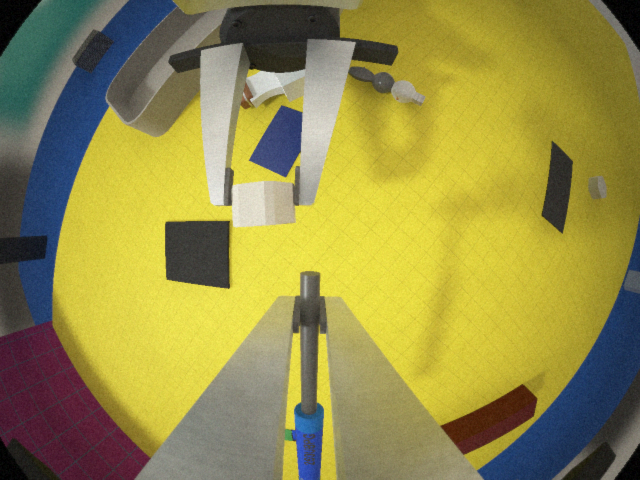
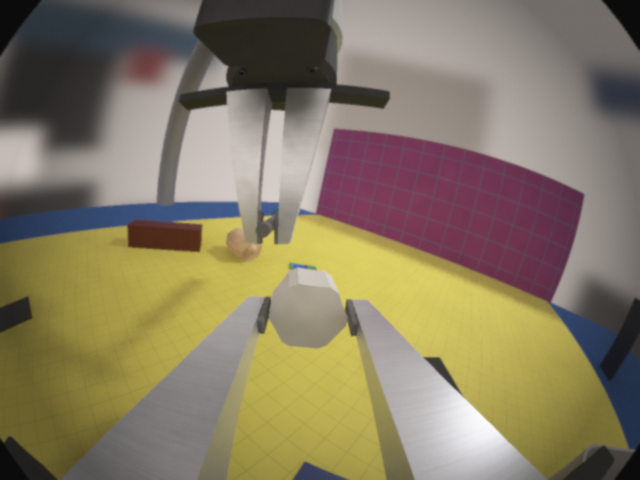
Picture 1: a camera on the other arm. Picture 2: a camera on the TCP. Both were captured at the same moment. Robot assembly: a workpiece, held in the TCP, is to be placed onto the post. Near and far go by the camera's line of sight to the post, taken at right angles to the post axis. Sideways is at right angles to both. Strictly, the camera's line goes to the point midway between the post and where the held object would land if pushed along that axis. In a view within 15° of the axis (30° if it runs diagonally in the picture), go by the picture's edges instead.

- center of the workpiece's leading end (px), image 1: [263, 224]
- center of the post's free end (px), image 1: [310, 273]
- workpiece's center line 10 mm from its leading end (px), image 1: [262, 199]
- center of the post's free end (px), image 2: [262, 230]
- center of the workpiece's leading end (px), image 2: [306, 298]
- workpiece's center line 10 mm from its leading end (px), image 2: [307, 311]
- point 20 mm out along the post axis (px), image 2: [250, 240]
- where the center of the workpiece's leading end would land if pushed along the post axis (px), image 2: [306, 284]
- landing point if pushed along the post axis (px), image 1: [263, 257]
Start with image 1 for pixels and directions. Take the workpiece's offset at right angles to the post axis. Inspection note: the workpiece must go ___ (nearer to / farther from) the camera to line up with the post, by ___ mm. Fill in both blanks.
Nearer to, 25 mm
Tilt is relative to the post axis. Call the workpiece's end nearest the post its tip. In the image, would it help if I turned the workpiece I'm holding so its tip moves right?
No
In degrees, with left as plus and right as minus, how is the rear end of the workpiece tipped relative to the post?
+4.1°
